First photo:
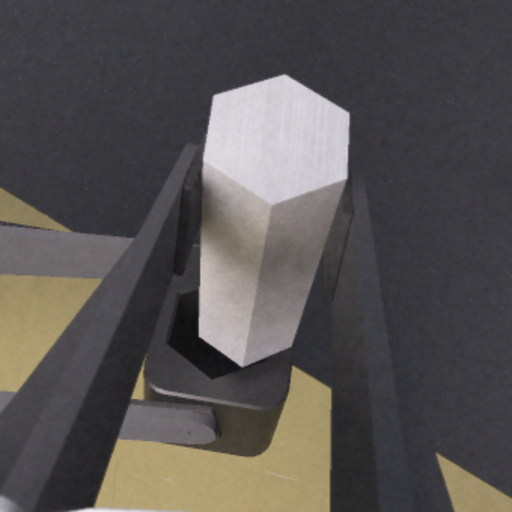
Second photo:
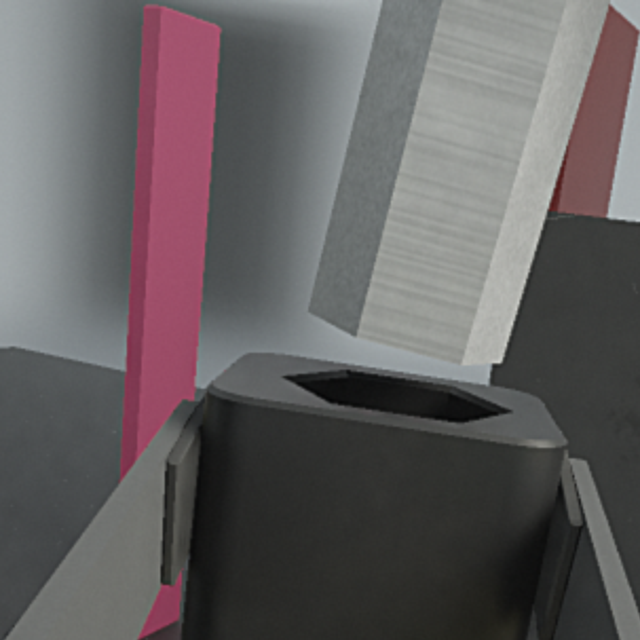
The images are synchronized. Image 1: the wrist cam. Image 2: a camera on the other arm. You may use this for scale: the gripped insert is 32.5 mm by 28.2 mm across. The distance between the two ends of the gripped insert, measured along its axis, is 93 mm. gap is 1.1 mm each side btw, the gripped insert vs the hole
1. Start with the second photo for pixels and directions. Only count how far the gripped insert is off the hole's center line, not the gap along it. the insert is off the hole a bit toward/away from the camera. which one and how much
away, 7 mm

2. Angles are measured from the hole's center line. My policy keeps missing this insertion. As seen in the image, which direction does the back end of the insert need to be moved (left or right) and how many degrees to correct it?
Left, 6 degrees
